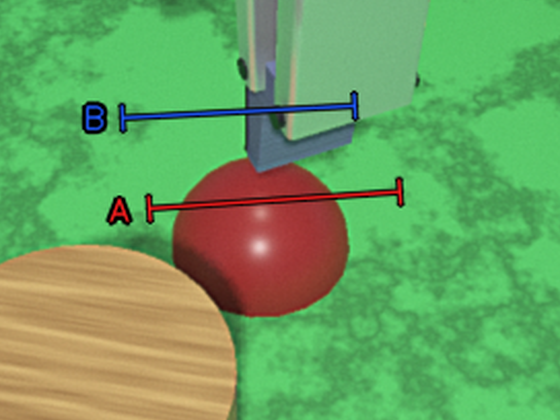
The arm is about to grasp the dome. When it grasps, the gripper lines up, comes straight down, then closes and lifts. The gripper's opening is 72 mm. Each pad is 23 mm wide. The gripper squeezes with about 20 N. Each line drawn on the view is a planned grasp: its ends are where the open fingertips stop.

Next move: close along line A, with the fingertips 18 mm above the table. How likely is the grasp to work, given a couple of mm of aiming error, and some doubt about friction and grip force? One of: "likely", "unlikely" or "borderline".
unlikely
